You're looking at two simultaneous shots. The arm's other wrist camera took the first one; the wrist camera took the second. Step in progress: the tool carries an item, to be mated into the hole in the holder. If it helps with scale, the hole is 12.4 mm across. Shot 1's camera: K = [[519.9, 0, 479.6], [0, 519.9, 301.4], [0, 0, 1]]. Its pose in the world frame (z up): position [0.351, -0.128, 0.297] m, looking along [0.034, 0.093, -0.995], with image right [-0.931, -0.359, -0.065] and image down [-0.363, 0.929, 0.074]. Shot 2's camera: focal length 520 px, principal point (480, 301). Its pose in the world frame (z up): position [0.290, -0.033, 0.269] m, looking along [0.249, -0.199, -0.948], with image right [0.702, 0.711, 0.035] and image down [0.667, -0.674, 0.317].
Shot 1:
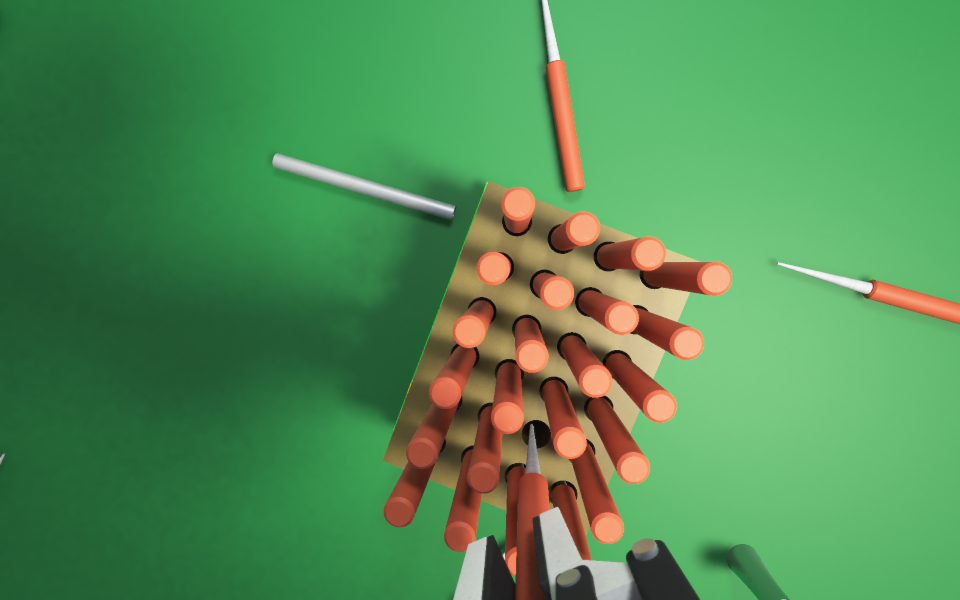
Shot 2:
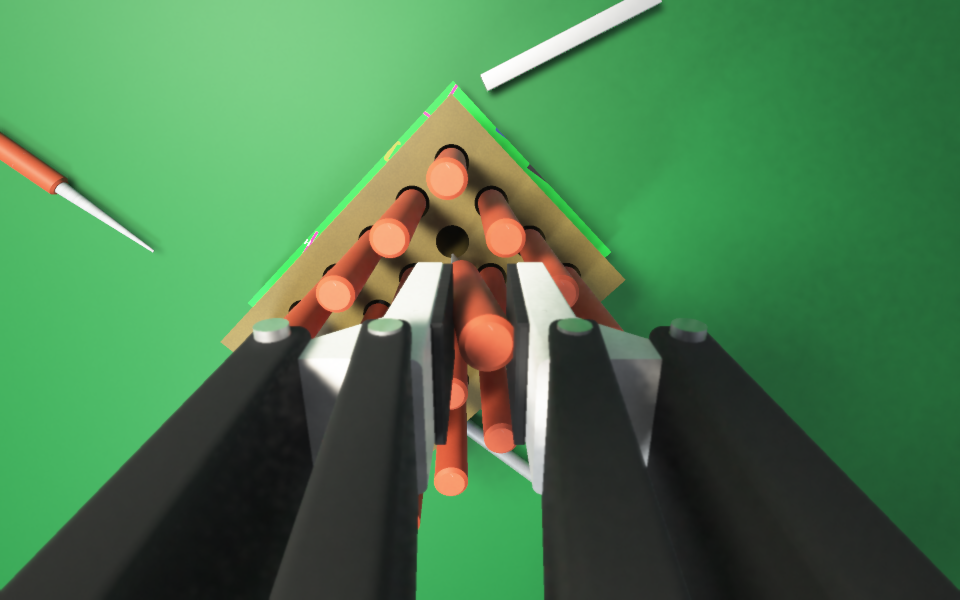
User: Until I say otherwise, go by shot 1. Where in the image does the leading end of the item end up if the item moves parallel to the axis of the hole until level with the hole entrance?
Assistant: (531, 424)
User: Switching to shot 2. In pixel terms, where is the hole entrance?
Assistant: (452, 241)
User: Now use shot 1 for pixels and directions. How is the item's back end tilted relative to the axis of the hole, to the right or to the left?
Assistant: Left
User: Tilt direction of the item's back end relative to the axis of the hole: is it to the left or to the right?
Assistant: Left
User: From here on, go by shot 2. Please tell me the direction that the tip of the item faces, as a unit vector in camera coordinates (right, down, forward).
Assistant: [-0.10, -0.22, 0.97]
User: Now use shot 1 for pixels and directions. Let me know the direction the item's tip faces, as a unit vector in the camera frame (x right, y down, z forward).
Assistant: [0.09, -0.19, 0.98]
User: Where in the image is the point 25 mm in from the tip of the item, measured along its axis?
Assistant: (532, 453)
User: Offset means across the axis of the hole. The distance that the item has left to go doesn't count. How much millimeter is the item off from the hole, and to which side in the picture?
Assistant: 1 mm to the left
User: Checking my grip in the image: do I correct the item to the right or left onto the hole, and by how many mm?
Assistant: Right, 1 mm
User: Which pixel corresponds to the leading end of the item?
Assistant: (531, 425)
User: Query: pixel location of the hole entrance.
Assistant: (536, 434)
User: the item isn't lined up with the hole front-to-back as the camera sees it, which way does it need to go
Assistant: back, away from the camera
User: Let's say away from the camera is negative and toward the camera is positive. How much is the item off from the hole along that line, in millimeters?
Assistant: +4 mm
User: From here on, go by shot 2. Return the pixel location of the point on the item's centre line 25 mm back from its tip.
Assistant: (457, 265)
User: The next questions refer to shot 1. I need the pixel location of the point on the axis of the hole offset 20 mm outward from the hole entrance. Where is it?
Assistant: (538, 451)
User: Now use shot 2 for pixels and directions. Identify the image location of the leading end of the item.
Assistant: (452, 255)
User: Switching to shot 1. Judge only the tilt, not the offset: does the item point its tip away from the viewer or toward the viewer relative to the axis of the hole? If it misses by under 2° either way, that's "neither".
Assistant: Toward
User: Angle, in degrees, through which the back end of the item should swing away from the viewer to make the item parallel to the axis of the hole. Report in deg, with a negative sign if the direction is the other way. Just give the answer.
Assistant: -7
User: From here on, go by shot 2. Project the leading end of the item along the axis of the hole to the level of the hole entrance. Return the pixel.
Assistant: (452, 254)
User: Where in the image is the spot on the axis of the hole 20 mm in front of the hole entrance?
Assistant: (451, 254)
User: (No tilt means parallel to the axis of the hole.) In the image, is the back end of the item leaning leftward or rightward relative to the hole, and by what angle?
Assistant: Rightward, 4°
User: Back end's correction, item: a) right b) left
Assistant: b
